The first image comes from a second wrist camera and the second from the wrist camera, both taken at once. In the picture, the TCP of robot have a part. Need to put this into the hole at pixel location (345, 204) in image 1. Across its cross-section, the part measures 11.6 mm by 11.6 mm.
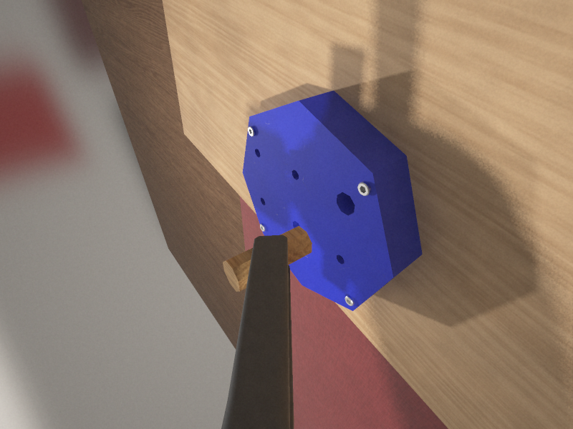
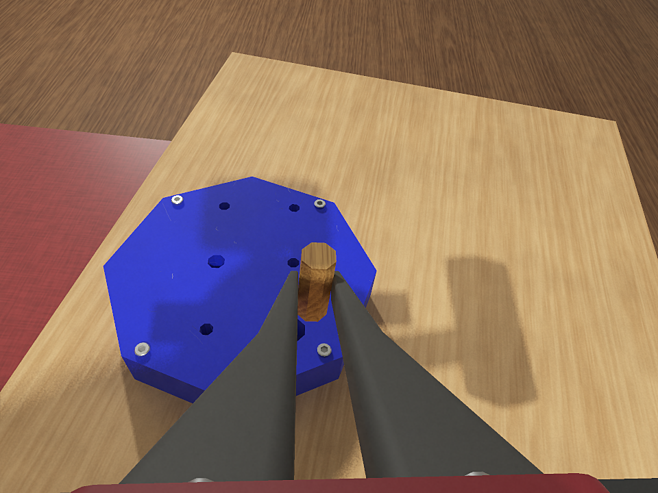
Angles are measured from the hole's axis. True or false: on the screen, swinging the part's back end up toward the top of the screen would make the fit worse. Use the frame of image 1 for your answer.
True
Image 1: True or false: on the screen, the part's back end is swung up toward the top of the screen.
True
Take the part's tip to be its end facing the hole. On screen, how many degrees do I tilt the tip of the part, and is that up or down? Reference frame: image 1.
3°, up
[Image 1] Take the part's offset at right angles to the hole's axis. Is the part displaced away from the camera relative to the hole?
No
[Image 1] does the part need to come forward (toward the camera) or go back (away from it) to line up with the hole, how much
back, 13.5 mm
